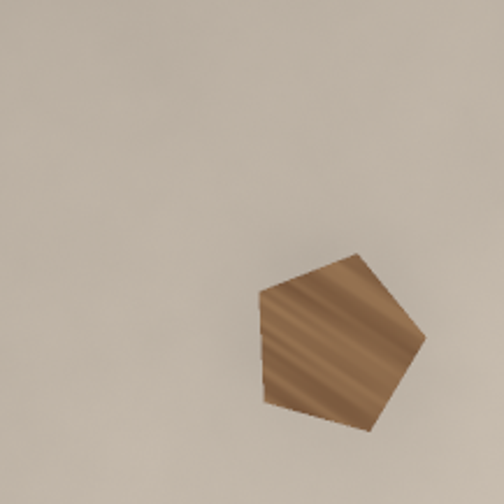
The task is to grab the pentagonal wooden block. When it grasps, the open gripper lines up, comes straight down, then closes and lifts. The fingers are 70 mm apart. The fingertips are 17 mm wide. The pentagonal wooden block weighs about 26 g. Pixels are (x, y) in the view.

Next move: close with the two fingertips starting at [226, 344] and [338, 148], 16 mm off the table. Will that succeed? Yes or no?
No
